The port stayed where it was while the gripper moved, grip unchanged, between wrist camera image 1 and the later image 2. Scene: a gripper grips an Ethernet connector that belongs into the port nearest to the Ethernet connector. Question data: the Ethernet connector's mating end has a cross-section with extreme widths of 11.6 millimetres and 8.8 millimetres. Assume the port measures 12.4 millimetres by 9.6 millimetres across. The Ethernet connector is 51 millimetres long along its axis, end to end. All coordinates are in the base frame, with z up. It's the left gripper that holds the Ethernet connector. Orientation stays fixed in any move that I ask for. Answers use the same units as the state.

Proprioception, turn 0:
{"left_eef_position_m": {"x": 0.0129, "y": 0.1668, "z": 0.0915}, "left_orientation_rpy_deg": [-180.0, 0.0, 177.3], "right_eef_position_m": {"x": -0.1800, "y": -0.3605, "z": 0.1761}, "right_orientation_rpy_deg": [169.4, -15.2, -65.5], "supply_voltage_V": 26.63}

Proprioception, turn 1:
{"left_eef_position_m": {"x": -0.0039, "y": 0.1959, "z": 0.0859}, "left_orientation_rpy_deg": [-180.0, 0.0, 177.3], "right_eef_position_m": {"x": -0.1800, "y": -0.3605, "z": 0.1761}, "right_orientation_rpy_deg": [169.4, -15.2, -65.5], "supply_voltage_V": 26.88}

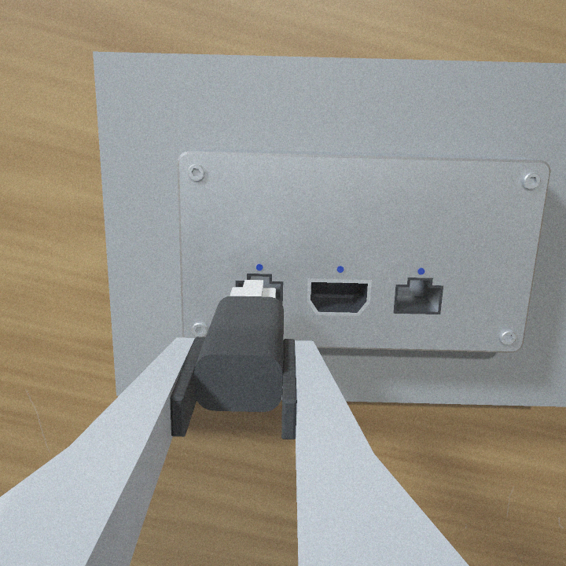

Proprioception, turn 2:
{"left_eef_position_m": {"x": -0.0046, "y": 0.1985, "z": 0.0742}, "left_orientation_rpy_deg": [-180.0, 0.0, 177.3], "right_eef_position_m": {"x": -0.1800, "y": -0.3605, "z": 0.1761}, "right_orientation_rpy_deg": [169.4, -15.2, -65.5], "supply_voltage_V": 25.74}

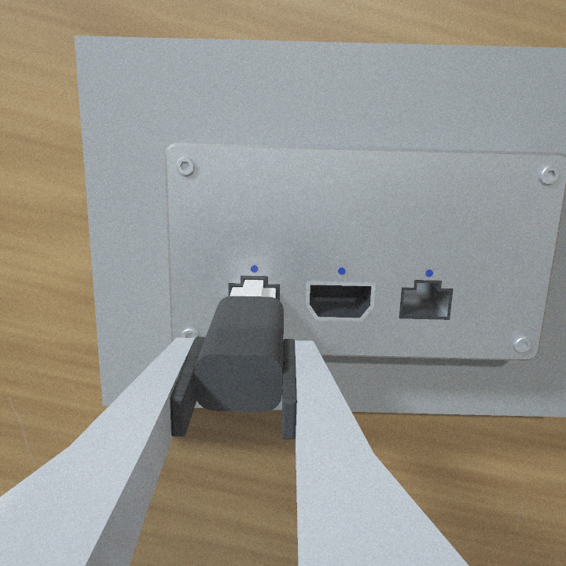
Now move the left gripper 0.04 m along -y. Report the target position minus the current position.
{"x": 0.0000, "y": -0.0400, "z": 0.0000}
